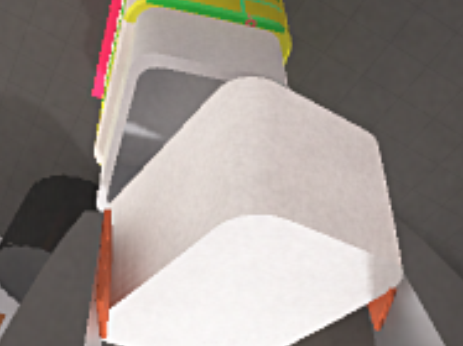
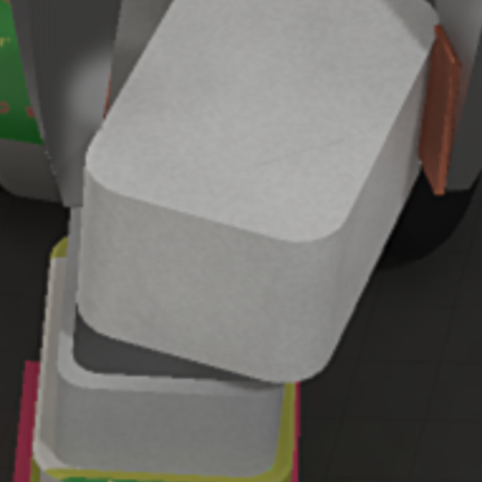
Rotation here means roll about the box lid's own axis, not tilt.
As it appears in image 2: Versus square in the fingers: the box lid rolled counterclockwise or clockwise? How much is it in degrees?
Clockwise, 30°
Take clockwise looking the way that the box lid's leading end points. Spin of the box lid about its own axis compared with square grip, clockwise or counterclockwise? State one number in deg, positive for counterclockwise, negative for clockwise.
-30
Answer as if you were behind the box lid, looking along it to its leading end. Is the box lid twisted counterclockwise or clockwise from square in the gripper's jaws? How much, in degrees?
Clockwise, 30°
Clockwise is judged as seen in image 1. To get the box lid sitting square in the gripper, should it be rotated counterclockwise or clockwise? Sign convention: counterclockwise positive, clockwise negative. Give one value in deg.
30
